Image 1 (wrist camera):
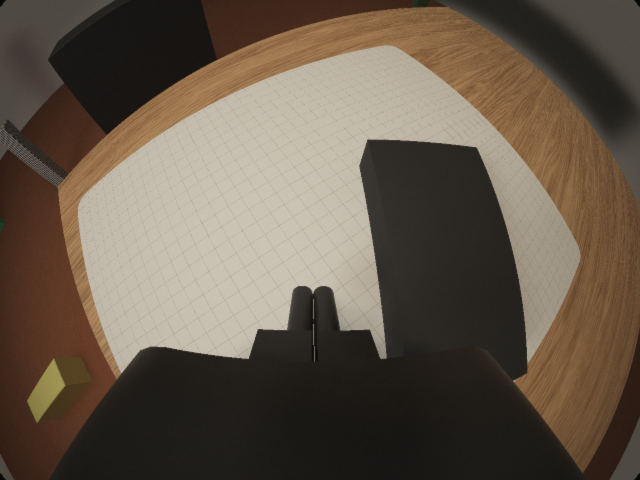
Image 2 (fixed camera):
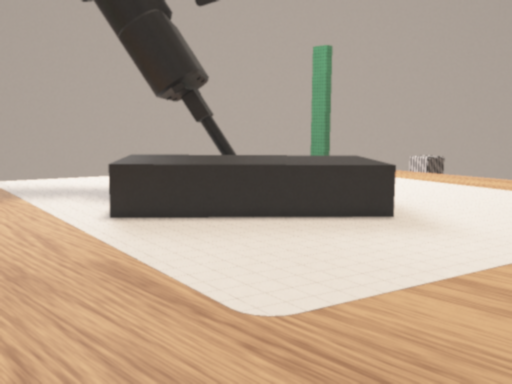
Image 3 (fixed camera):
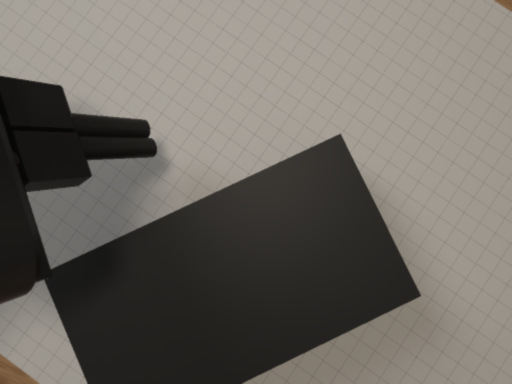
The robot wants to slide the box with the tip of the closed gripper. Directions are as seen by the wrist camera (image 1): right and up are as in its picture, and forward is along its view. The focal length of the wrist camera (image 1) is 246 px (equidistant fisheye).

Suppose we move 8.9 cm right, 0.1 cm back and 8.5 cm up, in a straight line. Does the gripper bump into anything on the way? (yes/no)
no
